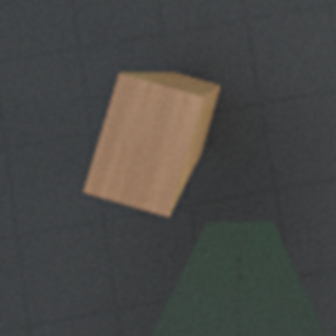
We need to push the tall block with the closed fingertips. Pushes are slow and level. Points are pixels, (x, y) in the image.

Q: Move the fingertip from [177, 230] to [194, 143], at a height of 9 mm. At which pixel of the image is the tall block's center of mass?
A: [171, 123]

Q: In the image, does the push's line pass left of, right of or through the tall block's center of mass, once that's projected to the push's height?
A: Right of it

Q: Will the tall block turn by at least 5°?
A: Yes.
